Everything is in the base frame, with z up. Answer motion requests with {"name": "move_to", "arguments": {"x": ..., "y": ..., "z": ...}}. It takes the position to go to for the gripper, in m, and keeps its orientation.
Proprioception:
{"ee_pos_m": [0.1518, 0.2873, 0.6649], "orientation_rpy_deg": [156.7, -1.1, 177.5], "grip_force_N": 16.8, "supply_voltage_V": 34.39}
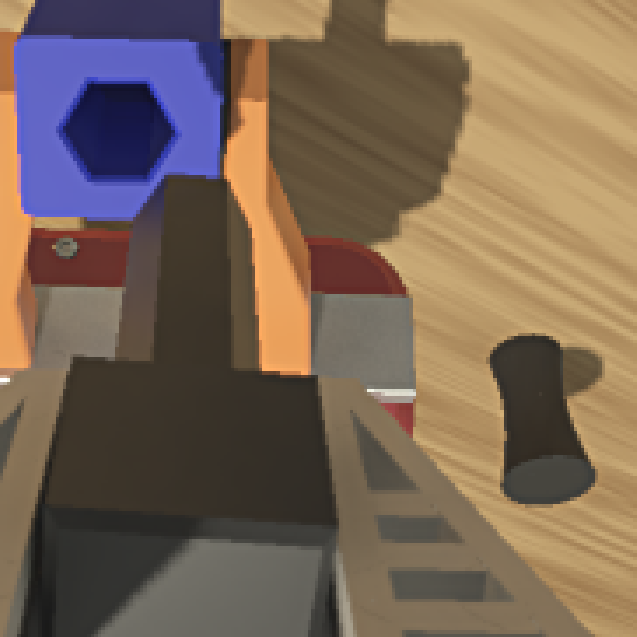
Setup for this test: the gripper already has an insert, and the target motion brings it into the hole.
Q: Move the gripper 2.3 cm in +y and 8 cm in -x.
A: {"name": "move_to", "arguments": {"x": 0.0718, "y": 0.3103, "z": 0.6649}}
